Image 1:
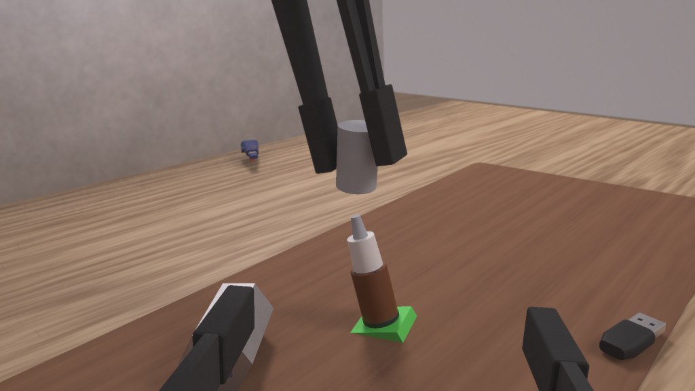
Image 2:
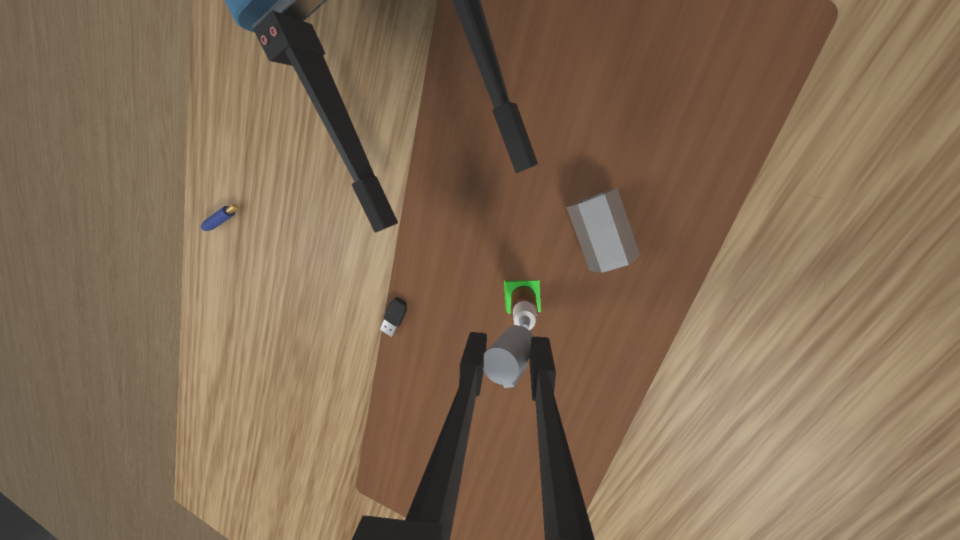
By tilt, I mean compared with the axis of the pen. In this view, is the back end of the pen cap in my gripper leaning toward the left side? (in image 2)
Yes
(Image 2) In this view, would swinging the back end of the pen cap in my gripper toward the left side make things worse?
Yes
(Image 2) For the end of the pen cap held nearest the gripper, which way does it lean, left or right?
left
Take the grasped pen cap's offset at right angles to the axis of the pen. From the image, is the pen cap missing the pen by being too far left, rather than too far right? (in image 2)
Yes
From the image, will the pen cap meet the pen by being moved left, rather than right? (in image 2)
No
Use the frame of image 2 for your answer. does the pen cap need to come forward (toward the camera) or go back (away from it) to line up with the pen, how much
forward, 1.5 mm
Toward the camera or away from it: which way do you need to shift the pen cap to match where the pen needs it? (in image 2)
Toward
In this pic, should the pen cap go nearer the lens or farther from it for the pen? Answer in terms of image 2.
Nearer
